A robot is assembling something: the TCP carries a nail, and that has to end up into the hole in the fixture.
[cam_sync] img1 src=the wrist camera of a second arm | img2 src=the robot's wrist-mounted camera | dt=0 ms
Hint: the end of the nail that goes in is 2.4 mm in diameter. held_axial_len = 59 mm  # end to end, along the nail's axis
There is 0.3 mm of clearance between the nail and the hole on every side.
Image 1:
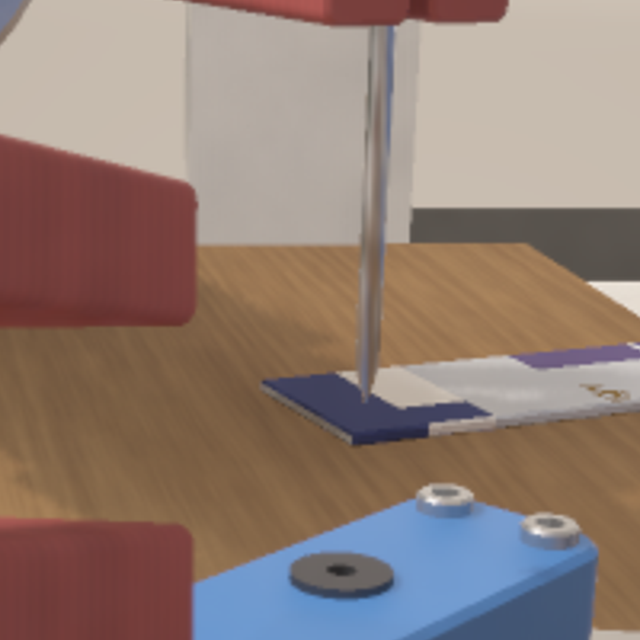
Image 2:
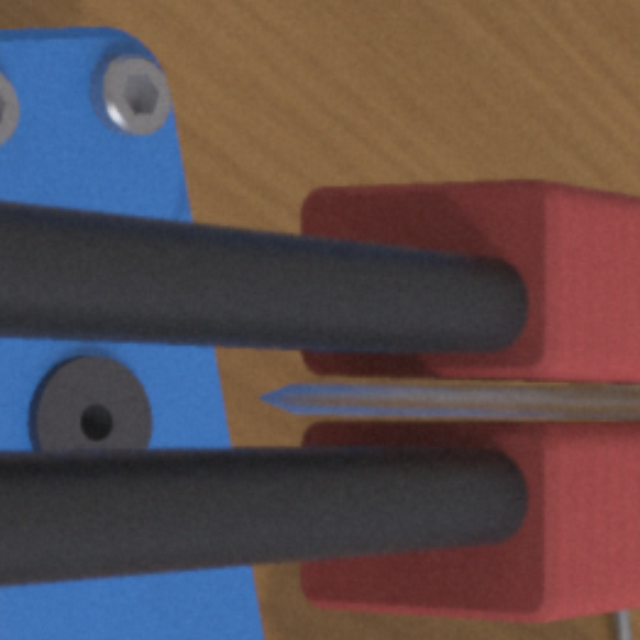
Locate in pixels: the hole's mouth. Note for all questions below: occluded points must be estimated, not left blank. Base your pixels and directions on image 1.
[341, 570]
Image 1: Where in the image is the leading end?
[365, 402]
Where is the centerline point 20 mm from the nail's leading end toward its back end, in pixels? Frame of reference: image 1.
[374, 201]
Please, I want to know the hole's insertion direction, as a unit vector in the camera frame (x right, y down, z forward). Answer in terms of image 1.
[-0.05, 0.94, 0.32]
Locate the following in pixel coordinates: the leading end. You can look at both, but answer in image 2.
[261, 397]
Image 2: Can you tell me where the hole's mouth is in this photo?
[96, 422]
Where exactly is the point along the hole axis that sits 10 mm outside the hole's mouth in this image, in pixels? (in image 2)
[190, 424]
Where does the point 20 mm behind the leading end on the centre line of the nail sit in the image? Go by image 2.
[470, 400]
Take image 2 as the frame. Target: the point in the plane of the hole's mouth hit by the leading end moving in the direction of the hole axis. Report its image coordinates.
[96, 395]
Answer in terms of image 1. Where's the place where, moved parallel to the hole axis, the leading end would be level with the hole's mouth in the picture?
[357, 565]
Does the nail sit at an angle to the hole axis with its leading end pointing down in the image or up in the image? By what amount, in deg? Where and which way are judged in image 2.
0°
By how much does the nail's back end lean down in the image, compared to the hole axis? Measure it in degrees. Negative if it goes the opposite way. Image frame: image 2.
0
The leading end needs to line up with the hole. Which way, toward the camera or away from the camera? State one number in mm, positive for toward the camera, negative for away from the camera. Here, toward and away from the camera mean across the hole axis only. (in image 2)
-0.1
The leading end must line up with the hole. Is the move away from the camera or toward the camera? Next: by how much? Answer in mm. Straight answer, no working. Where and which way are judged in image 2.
0.1 mm away
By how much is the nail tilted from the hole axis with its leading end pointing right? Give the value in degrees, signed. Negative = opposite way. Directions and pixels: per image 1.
0
